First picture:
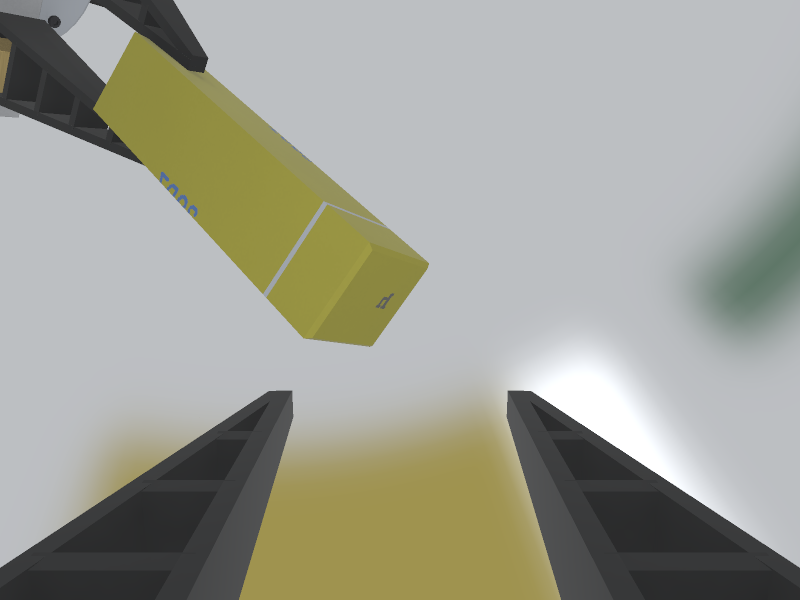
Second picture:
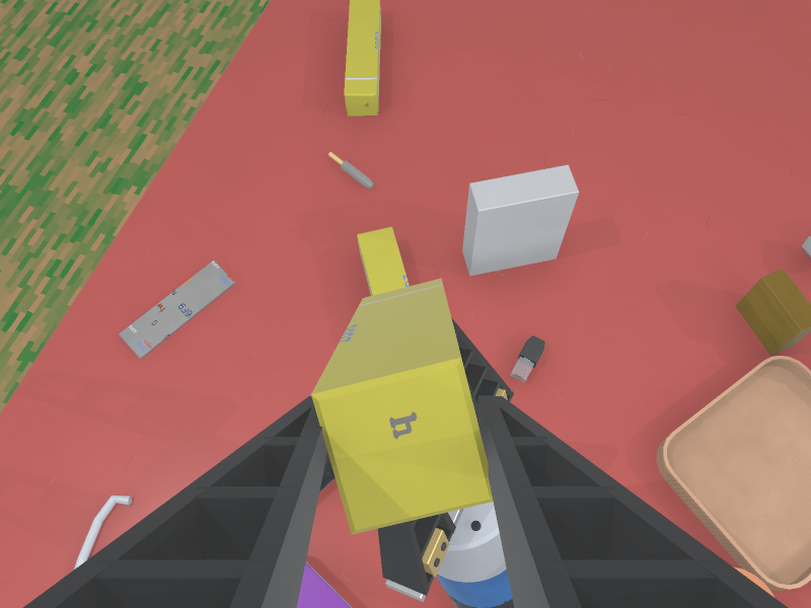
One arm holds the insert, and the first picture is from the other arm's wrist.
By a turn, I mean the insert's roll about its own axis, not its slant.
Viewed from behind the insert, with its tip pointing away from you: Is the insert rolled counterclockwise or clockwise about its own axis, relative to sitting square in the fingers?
Counterclockwise
